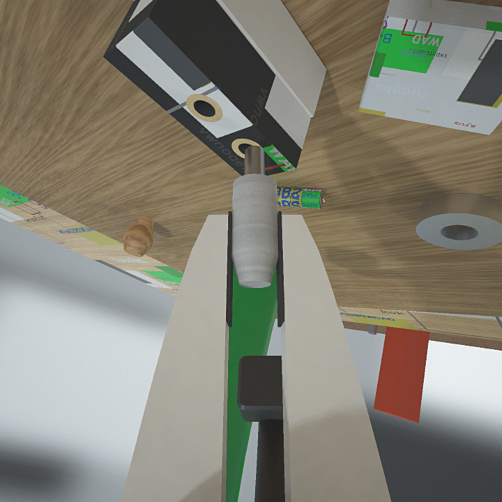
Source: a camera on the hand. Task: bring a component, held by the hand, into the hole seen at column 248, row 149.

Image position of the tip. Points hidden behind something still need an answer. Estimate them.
(254,149)
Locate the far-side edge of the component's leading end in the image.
(253,153)
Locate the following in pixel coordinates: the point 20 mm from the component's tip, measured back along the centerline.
(254,216)
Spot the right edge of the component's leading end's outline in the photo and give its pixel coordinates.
(261,150)
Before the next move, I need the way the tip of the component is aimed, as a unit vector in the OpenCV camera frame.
[0.00, -0.94, 0.33]
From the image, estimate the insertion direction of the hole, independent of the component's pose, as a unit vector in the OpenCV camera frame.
[0.28, -0.91, 0.32]
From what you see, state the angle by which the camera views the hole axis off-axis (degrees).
57
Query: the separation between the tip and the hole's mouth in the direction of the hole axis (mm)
5.1
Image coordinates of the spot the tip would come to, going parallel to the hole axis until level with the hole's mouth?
(259,134)
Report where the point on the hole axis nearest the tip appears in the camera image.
(243,163)
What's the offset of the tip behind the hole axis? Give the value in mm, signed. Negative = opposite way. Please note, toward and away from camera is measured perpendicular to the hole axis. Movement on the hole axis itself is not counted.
-8.9
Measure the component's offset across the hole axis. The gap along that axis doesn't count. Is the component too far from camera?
No
